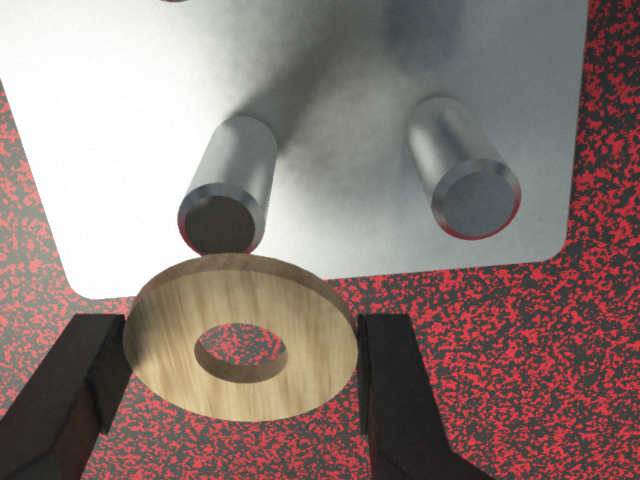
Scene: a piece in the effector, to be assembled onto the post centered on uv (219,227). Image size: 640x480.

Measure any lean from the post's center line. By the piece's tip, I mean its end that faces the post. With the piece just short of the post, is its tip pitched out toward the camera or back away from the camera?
Out toward the camera
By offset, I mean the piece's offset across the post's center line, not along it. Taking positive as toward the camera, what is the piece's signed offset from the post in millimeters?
-16.8 mm
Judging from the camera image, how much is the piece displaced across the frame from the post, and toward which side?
8.0 mm toward the right
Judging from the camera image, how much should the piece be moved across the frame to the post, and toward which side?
8.0 mm toward the left
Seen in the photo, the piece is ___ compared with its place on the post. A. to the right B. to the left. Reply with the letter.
A
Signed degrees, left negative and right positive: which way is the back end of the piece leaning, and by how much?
+2°
